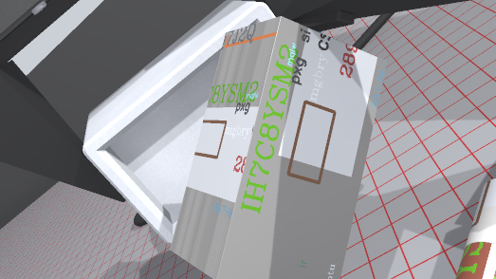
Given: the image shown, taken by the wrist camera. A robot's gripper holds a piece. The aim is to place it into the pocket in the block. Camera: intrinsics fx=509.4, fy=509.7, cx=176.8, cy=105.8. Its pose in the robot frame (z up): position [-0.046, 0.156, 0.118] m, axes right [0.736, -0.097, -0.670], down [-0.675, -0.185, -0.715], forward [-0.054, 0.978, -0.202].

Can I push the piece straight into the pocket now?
Not yet. Swing the piece's rear end 16 deg left and 12 deg down in the image, pivoting on its leading end. Twist it 32 deg clockwise, as seen from its rear end. Shift the piece 0.0048 m left. Then guide it straight in.

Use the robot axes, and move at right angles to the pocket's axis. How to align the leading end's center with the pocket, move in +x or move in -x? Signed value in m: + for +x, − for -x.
-0.0039

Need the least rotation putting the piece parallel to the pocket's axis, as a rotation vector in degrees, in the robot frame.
[-1, 1, -20]

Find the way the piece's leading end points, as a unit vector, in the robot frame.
[-0.34, 0.94, 0.07]

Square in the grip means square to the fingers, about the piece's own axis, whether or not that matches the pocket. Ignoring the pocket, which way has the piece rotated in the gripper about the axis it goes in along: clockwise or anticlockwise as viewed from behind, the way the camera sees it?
clockwise

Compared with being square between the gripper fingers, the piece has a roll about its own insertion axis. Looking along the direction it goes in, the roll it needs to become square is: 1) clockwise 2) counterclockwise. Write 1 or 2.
2

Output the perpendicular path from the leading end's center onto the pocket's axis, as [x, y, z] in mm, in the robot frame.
[-3.9, -0.1, 2.8]

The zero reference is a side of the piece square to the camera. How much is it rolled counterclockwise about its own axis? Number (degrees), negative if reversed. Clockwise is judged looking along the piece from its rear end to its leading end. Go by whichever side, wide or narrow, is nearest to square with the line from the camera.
-7

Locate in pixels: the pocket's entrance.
[213, 130]

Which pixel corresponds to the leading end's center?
[249, 153]

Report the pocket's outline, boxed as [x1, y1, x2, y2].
[104, 27, 317, 227]

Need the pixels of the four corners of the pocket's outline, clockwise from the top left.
[104, 151], [256, 27], [317, 110], [173, 227]

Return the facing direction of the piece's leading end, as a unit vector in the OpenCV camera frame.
[-0.39, 0.01, 0.92]

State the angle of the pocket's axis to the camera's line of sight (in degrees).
19 deg

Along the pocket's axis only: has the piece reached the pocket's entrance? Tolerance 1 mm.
No

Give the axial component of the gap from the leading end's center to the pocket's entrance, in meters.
0.0259 m
